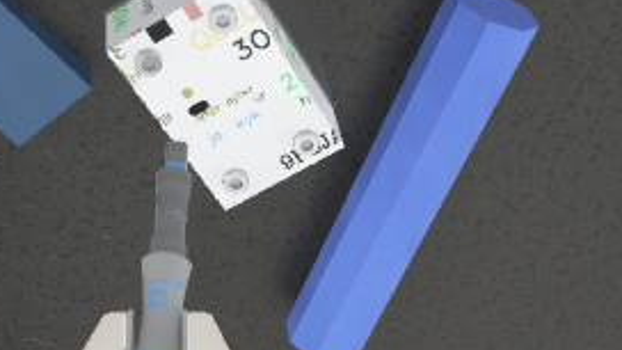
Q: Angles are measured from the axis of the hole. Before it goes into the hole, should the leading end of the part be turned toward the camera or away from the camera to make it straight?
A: away
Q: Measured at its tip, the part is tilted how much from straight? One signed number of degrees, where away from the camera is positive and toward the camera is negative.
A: -3°
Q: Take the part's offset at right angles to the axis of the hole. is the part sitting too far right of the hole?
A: no
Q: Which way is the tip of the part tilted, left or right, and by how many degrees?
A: Right, 6 degrees
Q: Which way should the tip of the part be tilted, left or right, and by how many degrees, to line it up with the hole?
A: Left, 6 degrees
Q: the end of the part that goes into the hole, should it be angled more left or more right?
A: left
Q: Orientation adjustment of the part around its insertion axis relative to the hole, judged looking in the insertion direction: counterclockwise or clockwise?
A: counterclockwise
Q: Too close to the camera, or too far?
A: Too close.
